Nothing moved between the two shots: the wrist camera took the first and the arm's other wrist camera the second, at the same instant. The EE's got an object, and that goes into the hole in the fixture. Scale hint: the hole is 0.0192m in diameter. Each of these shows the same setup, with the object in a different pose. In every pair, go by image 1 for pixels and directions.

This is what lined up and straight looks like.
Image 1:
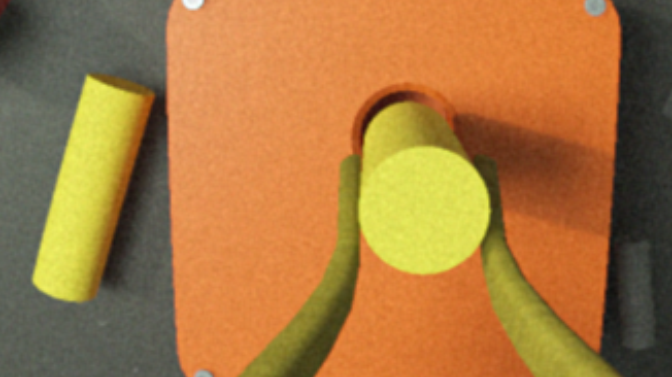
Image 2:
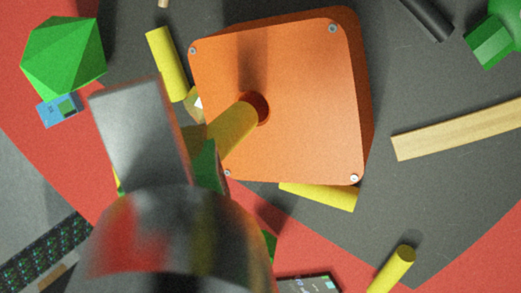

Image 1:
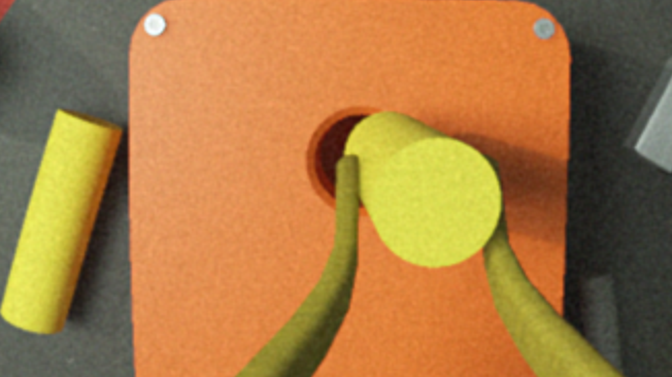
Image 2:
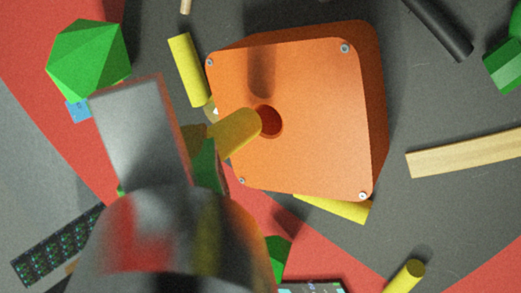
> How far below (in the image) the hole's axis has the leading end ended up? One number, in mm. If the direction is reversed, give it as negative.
-2

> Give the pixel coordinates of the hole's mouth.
(361, 161)

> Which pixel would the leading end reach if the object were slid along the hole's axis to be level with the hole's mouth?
(389, 152)

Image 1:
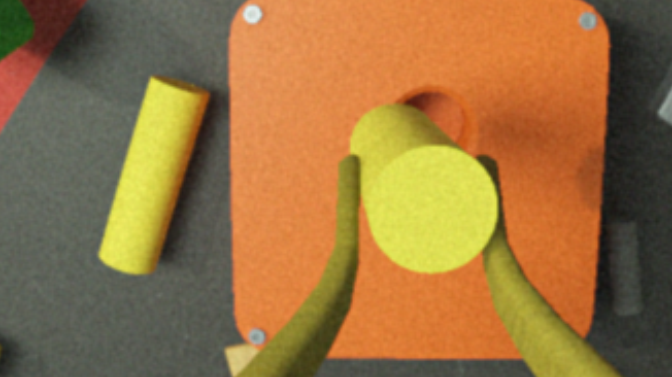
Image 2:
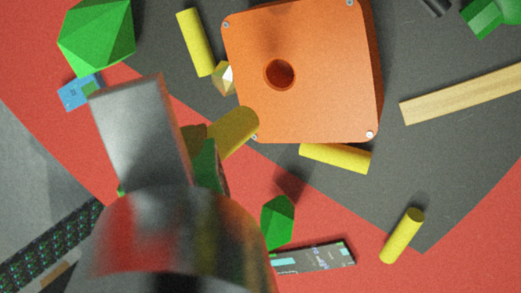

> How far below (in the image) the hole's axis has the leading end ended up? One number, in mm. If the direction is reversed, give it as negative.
-3

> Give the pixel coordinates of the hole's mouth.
(431, 132)

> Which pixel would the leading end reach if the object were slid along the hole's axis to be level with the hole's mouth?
(390, 117)

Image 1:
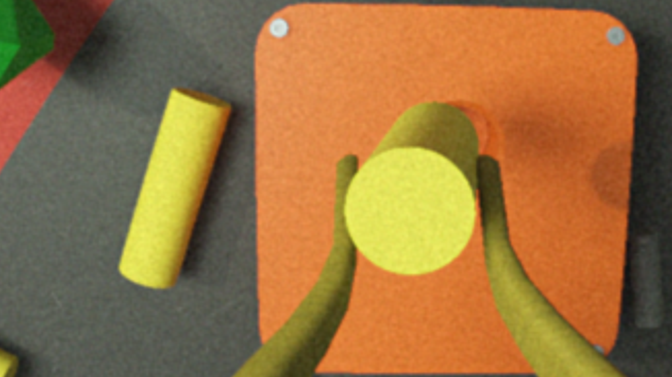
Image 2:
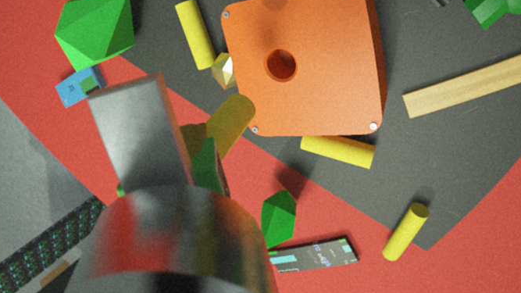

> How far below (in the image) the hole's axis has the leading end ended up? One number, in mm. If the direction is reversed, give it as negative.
-7

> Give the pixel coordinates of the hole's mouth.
(459, 147)

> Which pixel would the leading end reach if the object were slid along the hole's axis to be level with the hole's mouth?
(422, 117)

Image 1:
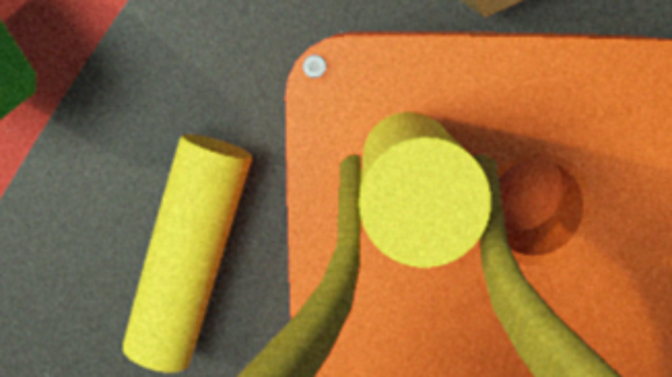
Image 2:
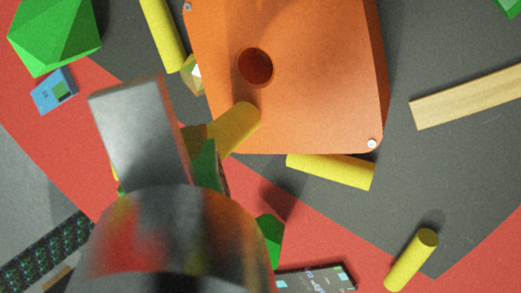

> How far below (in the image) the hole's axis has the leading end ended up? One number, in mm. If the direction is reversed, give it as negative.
-11

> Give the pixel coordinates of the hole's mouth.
(537, 210)

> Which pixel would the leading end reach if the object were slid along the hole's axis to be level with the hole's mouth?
(408, 155)

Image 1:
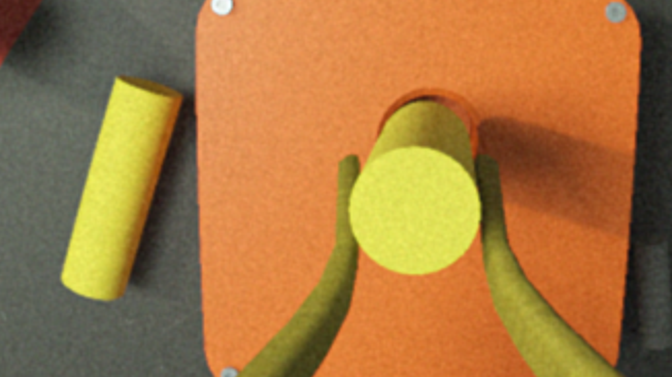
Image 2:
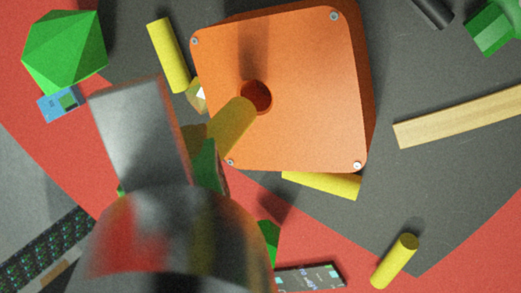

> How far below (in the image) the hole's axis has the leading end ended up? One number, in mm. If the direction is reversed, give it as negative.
-1

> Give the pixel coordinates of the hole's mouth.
(431, 142)

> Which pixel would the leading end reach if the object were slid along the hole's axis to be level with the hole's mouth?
(423, 135)
